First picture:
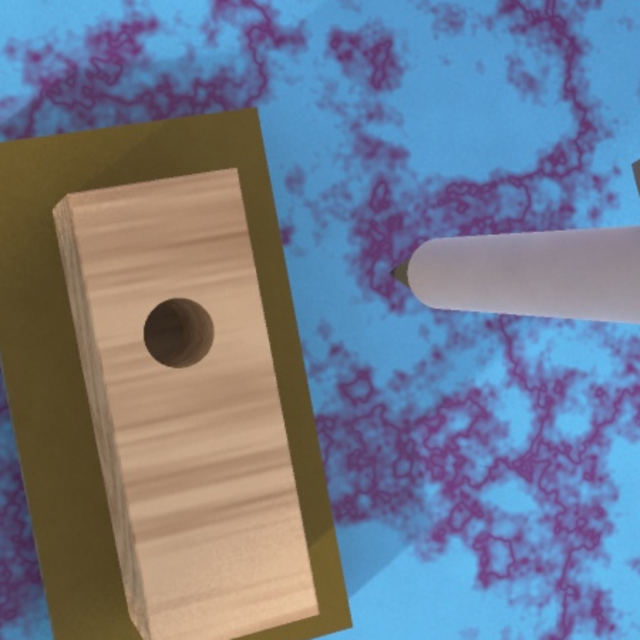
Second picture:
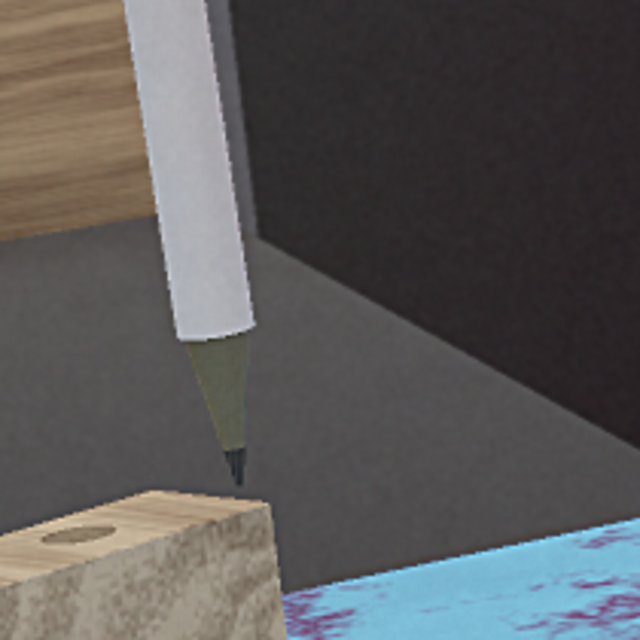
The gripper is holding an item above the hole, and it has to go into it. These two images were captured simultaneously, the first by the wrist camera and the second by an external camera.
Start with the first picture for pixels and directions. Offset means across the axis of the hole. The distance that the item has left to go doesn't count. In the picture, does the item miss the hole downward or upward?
It misses upward in the picture.
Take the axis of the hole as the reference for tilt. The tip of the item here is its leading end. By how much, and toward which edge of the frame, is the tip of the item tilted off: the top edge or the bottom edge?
2° toward the top edge
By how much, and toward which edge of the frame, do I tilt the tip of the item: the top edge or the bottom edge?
2° toward the bottom edge
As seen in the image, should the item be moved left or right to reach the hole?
Left
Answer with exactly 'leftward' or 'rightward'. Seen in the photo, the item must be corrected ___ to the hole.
leftward
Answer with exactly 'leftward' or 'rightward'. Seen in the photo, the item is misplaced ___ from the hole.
rightward
